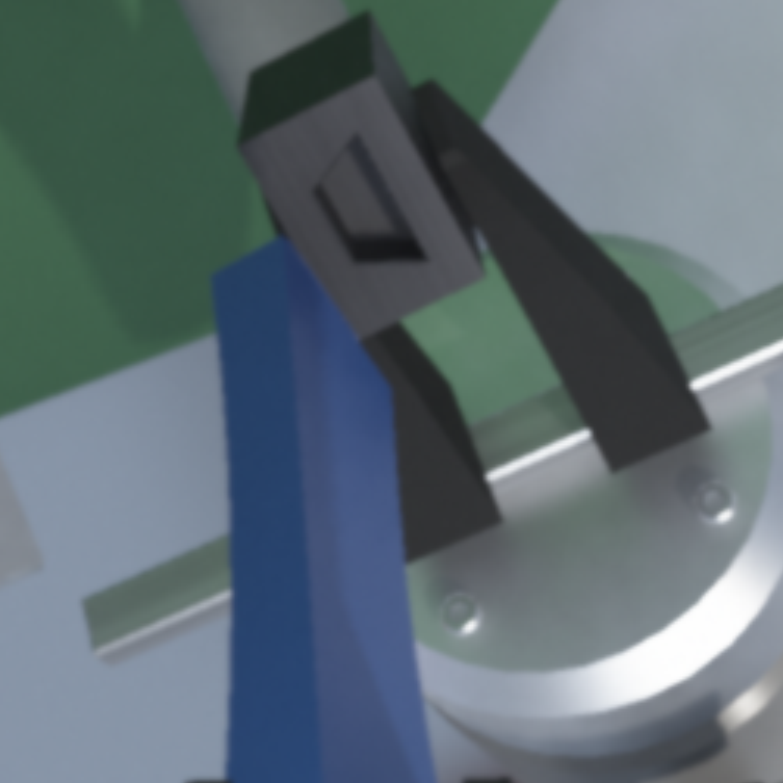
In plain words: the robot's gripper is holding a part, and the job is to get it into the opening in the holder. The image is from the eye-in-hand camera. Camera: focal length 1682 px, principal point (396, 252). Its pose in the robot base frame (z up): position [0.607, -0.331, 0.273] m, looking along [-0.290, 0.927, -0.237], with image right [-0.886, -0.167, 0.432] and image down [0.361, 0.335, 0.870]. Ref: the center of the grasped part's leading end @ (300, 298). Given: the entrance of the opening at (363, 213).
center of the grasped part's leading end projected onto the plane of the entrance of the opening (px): (302, 261)
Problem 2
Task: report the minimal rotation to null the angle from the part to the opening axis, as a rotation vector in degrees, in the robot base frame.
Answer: [7, 3, 0]
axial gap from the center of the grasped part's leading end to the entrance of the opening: 8.3 mm
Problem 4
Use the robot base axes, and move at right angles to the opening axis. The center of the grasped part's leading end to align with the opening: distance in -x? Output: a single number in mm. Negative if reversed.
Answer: 5.9
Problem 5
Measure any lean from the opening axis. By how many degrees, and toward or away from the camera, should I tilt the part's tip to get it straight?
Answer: 7 degrees, away from the camera.
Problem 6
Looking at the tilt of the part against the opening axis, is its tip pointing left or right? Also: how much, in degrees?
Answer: 3° left
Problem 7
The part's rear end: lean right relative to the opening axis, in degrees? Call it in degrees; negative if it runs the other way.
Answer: 3
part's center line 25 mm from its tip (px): (314, 474)
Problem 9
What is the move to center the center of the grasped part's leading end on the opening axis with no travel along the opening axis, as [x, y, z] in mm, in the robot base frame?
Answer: [-5.9, -3.7, -0.9]
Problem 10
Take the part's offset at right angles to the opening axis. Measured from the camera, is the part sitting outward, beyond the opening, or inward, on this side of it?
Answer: Outward
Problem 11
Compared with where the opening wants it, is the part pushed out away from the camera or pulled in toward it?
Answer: Pushed out
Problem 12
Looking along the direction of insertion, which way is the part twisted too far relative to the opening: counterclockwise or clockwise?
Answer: counterclockwise
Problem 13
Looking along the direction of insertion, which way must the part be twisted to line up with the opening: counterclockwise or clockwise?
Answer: clockwise
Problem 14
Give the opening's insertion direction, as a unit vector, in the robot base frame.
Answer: [-0.37, 0.74, -0.56]
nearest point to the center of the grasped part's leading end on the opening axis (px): (364, 248)
